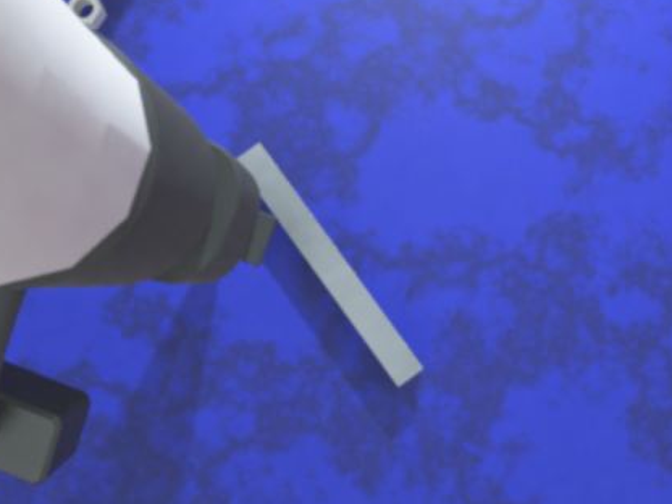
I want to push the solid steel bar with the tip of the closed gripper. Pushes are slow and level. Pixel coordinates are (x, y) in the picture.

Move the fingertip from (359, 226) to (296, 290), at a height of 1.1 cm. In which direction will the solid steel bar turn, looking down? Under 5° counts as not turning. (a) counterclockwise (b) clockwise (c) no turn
a
